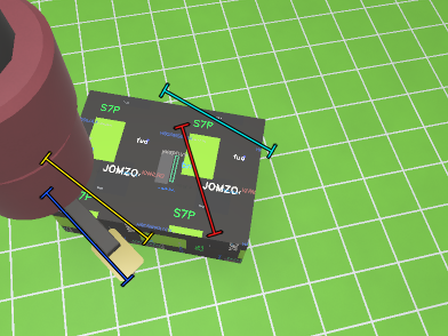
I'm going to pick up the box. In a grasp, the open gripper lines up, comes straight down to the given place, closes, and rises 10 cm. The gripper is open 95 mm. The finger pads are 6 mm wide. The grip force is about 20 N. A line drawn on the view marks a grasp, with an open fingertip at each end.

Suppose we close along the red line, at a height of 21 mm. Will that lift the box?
No
